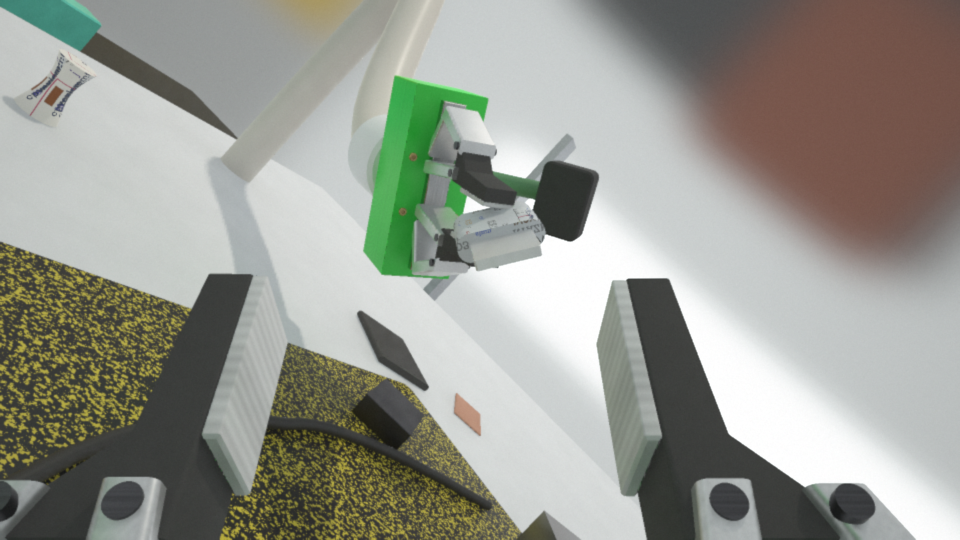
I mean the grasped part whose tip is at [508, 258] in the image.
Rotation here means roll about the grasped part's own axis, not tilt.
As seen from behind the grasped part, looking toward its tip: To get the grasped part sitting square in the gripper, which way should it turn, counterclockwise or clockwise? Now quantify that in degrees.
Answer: Counterclockwise, 25 degrees

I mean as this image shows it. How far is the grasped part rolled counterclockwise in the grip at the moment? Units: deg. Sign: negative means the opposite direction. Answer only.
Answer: +25

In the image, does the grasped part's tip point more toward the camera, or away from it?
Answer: Toward
